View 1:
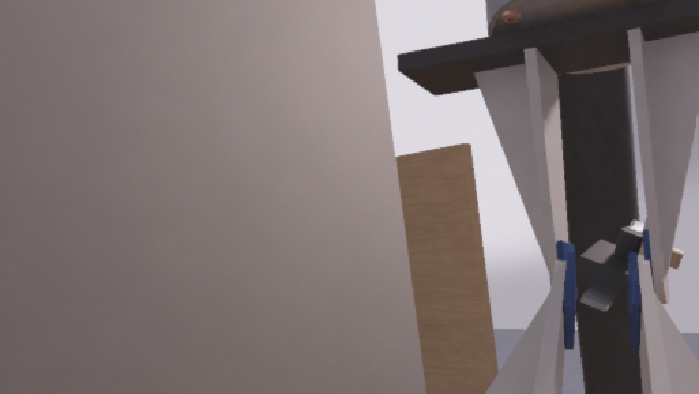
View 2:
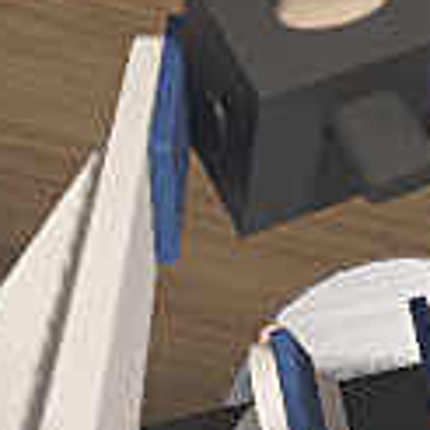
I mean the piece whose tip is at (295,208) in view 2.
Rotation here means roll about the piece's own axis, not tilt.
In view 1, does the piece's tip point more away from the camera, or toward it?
Toward
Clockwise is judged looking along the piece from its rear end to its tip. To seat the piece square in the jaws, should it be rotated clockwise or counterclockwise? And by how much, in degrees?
Clockwise, 27°
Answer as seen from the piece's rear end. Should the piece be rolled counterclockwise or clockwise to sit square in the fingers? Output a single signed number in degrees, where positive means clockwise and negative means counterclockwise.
27
